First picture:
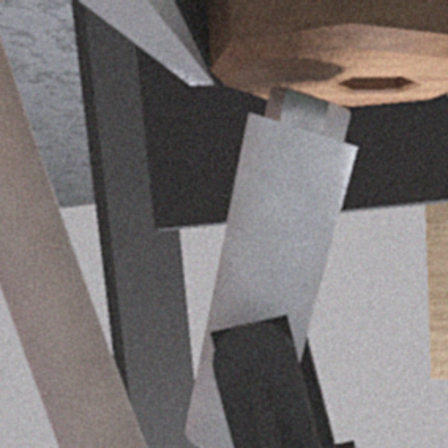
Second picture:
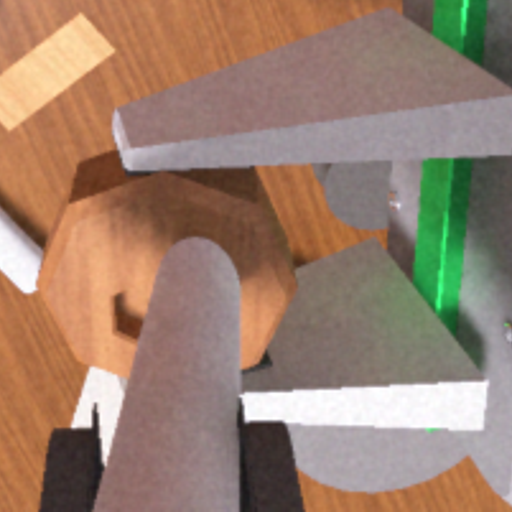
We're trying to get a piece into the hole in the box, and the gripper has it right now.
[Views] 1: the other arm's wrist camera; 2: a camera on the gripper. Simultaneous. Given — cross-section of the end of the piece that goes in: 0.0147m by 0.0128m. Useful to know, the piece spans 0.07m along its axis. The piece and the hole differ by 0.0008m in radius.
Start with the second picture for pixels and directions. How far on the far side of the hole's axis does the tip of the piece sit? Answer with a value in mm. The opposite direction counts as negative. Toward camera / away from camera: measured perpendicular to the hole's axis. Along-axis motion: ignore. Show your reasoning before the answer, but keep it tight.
The second picture: tip at [199, 279], hole at [151, 315]
The first picture: tip at [311, 97], hole at [375, 86]
Let g be the gap along the axis, d the offset away from the second picture's camera, and s the offset to the right in the second picture
s ≈ 9.1 mm
In the second picture it looks -6.3 mm out along the axis: 0.71 g + 0.71 d - 0.03 s = -6.3
In the first picture it looks -11.5 mm across the axis (right is positive): 1.0 d + 0.07 s = -11.5
Solving: g = 3.6 mm, d = -12.1 mm
Final answer: -12.1
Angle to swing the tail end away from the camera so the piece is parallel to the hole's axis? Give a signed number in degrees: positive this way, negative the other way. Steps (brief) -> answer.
If it were straight, the piece would be seen about 43° from end-on
It's seen about 26° from end-on
Its tail end leans 43 - 26 = 17° towards the camera, so its tip points away from the camera
Final answer: 17
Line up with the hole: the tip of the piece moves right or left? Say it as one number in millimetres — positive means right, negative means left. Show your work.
Tip at [199, 279], hole at [151, 315]
Gap along the axis ≈ 3.6 mm
Pushed straight in, it lands at [198, 265]
Its miss has a component of 46.9 px right
Scale that way ≈ 5.15 px/mm
Offset = 46.9 / 5.15 = 9.1 mm
Final answer: -9.1
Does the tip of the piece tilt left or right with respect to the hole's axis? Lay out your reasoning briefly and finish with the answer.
Tip at [199, 279]
30 mm back along its center line: [185, 381]
If it were straight, that would be at [203, 440]
The difference has a component of 18.8 px left
At about 6.96 px/mm, that's 18.8 / 6.96 = 2.7 mm
Its tail end leans asin(2.7 / 30) = 5° that way, so its tip points right
Final answer: right
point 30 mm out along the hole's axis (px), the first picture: [377, 246]
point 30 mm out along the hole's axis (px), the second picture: [141, 476]
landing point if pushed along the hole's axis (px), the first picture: [310, 75]
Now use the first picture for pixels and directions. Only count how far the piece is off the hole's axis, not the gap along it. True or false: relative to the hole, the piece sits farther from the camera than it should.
False
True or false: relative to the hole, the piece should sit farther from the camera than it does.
True
